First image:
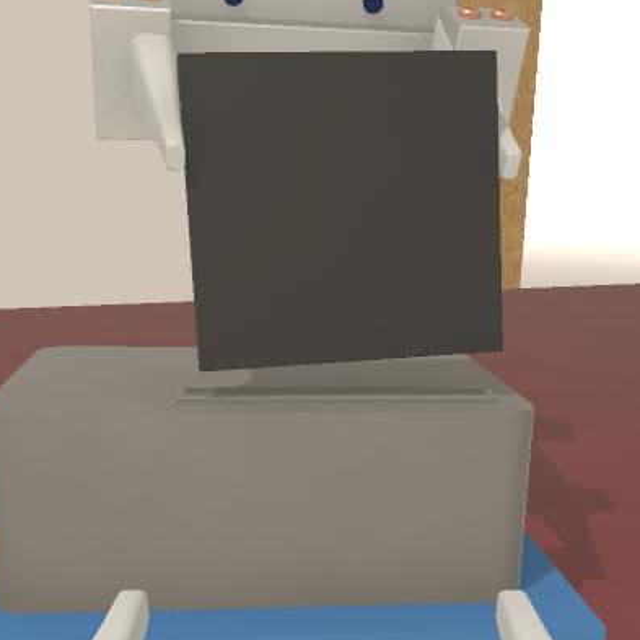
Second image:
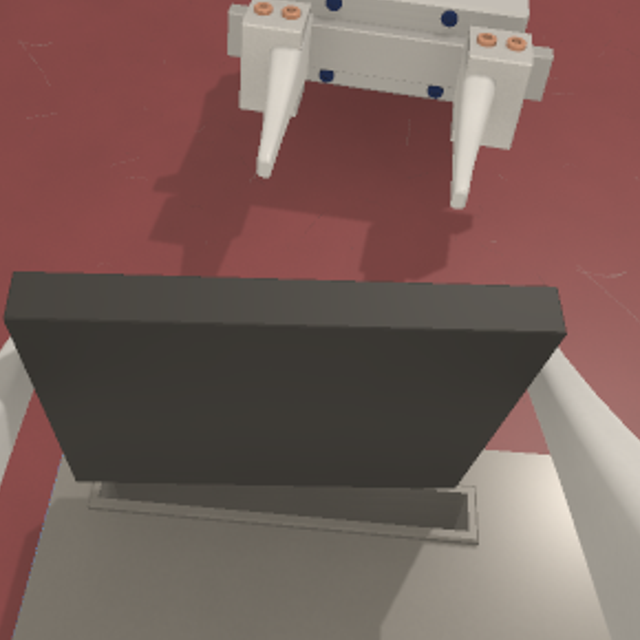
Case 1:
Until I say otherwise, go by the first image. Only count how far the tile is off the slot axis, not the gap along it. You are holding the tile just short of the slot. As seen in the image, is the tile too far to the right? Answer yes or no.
Yes
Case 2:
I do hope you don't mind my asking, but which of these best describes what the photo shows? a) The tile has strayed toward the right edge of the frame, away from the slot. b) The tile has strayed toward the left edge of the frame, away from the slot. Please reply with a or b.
a
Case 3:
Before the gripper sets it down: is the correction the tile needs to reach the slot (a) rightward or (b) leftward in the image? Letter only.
b
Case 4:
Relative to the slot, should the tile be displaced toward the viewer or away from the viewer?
Away from the viewer
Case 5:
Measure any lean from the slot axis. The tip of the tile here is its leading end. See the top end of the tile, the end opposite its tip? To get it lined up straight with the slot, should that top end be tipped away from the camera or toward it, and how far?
Toward the camera, 6 degrees.
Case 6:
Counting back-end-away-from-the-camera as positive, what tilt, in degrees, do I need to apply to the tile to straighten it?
-6 degrees
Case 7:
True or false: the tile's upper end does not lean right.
true
